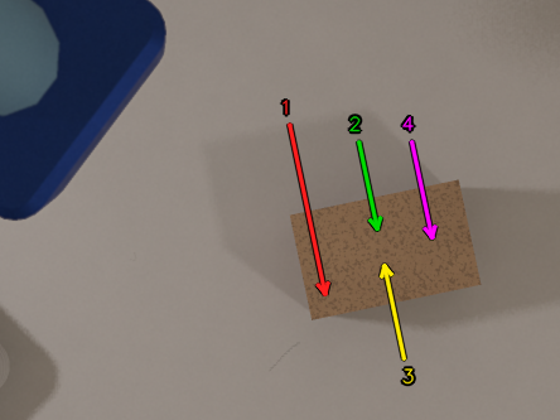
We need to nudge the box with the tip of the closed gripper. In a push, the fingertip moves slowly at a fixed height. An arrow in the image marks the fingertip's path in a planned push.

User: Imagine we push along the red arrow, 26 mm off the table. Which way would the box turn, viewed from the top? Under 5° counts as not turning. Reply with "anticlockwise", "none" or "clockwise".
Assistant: anticlockwise

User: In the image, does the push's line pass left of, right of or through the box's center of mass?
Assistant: Left of it

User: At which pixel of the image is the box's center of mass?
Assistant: (382, 250)

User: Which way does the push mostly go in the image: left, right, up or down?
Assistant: down
